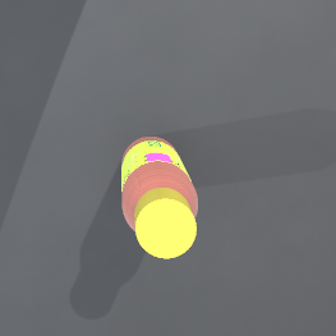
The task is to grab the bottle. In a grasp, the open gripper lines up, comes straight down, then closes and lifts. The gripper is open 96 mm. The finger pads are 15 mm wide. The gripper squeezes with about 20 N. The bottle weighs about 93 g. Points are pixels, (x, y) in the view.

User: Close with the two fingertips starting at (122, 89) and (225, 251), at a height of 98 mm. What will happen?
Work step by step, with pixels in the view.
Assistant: Way in: clear.
The fingers overlap it by 22 mm from their tips.
They only catch its edge, so the first finger pushes it aside.
Answer: A finger catches its edge, and pushes it aside.
